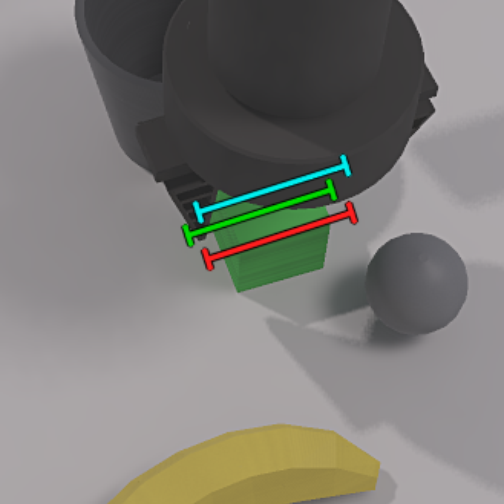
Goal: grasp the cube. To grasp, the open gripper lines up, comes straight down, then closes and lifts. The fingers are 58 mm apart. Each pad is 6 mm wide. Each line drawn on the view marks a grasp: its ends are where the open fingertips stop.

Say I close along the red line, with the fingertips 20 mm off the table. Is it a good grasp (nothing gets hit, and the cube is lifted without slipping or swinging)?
Yes
